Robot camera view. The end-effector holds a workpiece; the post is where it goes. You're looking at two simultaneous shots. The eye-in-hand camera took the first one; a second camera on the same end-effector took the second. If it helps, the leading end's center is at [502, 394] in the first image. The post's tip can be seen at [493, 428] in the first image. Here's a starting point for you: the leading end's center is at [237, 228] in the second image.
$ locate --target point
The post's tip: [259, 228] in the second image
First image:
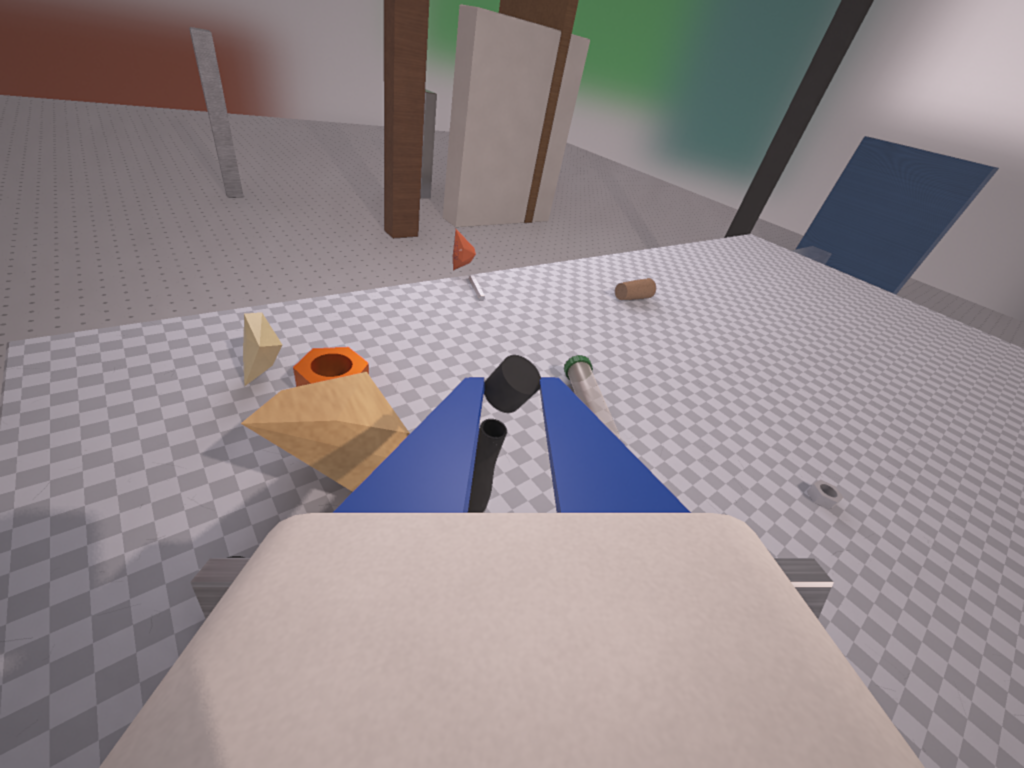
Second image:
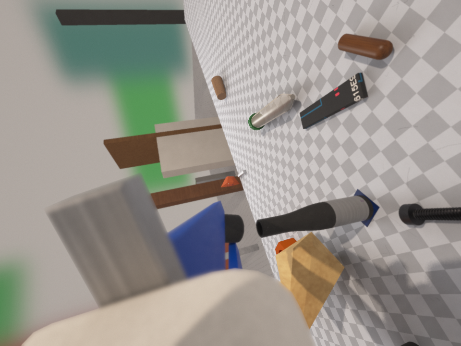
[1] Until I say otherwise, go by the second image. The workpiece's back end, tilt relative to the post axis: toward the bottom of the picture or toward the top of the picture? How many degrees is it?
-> Up, 10.0 degrees

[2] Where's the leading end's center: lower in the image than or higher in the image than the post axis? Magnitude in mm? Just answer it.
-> Higher, 3 mm

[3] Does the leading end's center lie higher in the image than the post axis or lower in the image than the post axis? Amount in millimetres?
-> Higher, 3 mm

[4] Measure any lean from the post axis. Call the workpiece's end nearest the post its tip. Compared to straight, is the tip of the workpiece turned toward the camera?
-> No

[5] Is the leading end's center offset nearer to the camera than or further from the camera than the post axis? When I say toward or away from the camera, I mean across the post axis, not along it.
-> Further

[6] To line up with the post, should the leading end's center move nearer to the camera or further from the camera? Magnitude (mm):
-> Nearer, 6 mm
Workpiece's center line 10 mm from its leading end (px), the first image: [515, 380]
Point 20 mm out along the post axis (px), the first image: [507, 391]
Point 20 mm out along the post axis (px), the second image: [228, 235]
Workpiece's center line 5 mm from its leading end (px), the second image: [230, 228]
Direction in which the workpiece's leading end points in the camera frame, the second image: [0.86, 0.15, 0.49]
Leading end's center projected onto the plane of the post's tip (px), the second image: [254, 224]
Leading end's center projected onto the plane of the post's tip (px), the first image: [494, 415]

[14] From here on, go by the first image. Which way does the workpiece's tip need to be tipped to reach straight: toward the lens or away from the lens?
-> Toward the lens, by 7.4°.
